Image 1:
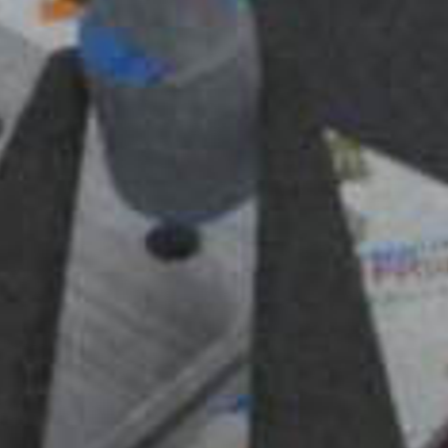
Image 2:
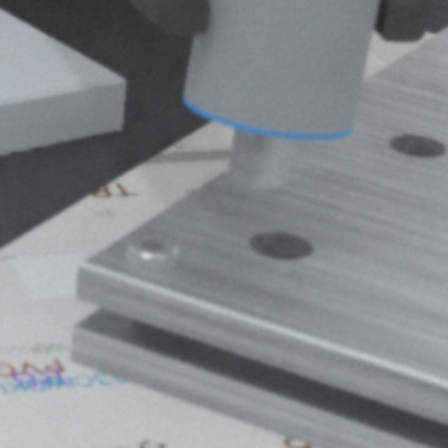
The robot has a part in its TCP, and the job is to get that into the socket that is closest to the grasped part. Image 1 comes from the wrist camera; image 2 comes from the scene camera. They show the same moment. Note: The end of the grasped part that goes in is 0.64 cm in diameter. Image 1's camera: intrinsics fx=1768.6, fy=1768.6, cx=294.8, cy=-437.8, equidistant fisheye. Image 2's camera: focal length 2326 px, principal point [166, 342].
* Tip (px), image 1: [199, 207]
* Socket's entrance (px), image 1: [173, 241]
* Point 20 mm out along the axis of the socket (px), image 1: [165, 108]
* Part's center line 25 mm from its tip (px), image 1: [167, 45]
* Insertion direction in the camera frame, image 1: [0.00, 0.93, 0.37]
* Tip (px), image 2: [255, 179]
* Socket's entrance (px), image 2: [281, 245]
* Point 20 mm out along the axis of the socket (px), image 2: [304, 67]
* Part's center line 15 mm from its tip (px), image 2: [282, 40]
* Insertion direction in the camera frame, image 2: [-0.09, 0.88, 0.46]
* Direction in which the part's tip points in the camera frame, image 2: [-0.17, 0.92, 0.35]
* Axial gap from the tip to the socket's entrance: 6.8 mm
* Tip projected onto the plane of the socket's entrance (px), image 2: [248, 239]
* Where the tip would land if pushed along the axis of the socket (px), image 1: [201, 250]
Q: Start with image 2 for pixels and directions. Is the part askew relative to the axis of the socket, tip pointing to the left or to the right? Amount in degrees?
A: Left, 4°
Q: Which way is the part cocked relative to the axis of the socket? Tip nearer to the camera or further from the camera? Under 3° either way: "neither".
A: Nearer
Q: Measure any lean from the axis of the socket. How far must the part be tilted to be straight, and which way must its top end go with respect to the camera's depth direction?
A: 7 degrees, top end toward the camera
